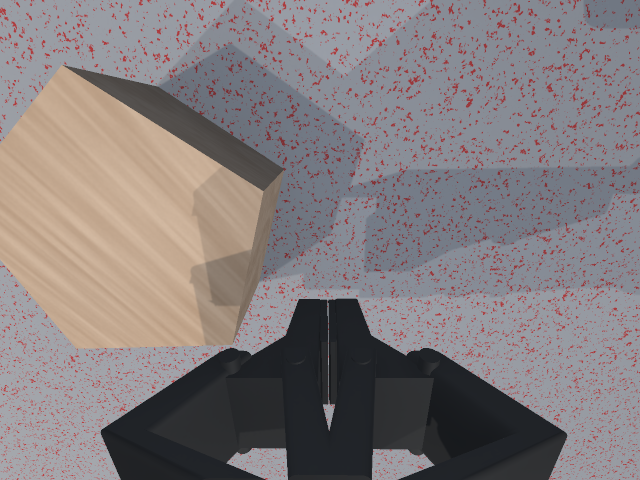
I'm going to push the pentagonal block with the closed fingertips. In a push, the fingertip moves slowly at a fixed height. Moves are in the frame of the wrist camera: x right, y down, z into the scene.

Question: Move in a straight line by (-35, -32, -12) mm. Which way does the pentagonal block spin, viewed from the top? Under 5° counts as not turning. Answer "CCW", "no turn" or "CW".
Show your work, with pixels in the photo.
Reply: The push goes from (328, 328) to (209, 229).
In the photo, it goes mostly left.
The center of mass is at (159, 223). Projected to the push's height, it's at (139, 235).
The push's line passes above the center of mass.
Pushing left, above the center of mass, turns it counterclockwise.
Answer: CCW

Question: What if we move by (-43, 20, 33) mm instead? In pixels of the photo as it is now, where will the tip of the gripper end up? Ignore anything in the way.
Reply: (230, 349)

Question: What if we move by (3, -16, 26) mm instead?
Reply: (333, 271)
